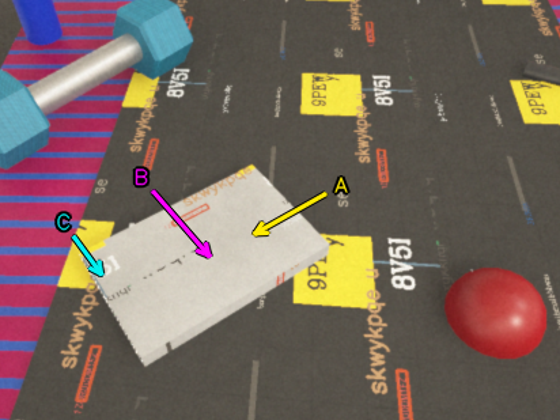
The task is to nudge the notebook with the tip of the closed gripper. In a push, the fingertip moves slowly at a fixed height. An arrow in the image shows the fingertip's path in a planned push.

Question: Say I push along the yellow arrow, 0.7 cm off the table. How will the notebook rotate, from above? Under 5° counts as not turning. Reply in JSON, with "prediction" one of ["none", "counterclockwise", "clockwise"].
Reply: {"prediction": "none"}
